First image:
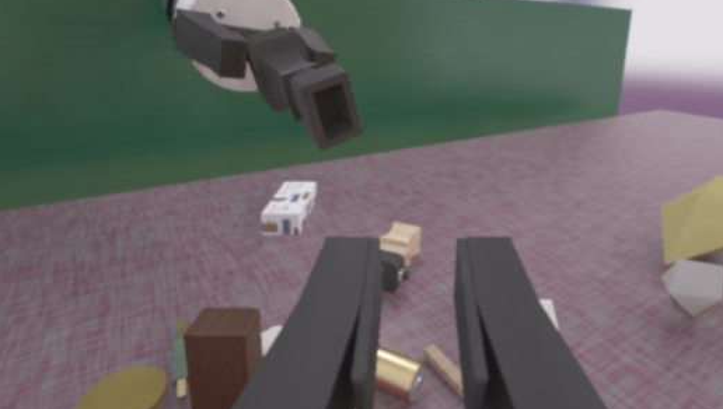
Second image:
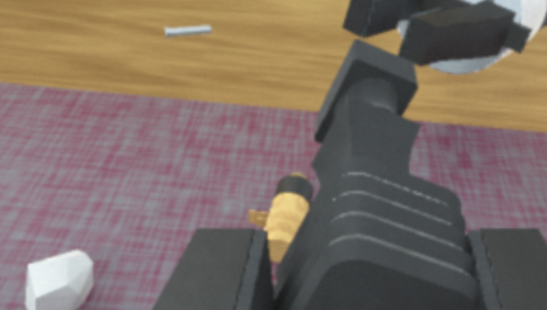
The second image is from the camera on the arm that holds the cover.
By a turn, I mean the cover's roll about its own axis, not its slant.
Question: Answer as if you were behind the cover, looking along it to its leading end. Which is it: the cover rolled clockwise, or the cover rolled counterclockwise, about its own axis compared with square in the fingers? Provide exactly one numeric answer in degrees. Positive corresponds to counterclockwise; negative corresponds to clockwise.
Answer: -25
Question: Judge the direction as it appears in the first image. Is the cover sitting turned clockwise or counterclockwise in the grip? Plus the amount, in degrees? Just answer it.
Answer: counterclockwise, 25°
